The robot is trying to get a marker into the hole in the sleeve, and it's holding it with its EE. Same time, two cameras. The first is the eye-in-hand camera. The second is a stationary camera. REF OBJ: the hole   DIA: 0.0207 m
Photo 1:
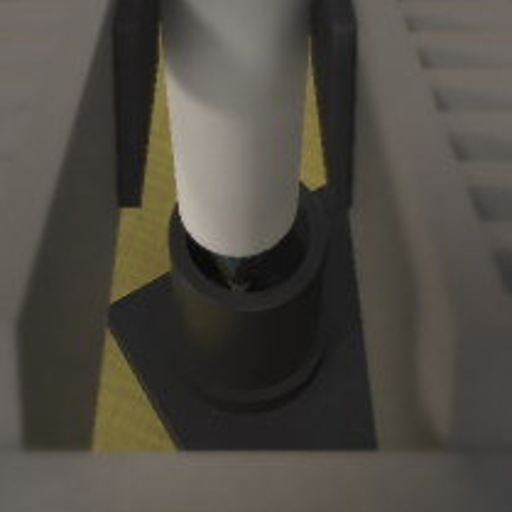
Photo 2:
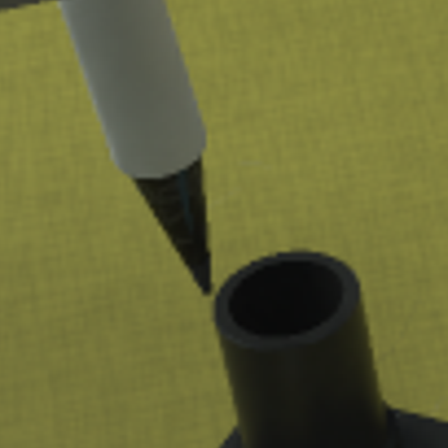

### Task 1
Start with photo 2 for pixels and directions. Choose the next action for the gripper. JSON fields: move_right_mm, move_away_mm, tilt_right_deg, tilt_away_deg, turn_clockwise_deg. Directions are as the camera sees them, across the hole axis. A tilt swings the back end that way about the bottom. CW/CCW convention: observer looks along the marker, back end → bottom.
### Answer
{"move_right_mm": 13.1, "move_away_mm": 3.4, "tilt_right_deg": 3, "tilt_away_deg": 1, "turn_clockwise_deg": 0}
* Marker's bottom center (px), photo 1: x=239, y=289
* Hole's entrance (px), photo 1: x=248, y=233
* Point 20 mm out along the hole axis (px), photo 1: x=248, y=176
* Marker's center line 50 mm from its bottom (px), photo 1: x=237, y=152
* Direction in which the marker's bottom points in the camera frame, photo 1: [0.01, 0.56, 0.83]
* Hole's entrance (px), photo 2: x=286, y=298
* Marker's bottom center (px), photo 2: x=207, y=292
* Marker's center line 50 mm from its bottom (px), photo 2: x=138, y=82
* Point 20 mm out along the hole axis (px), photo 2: x=268, y=216
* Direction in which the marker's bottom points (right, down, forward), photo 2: [0.06, 0.76, 0.65]
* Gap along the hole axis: 8.7 mm
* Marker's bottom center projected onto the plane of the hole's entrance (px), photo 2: x=216, y=327
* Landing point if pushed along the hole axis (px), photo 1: x=239, y=311
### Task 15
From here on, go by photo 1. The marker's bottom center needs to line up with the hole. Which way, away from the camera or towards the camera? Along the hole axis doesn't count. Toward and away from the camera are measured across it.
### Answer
Away
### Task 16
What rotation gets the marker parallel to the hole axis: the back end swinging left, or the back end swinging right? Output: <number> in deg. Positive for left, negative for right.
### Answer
0
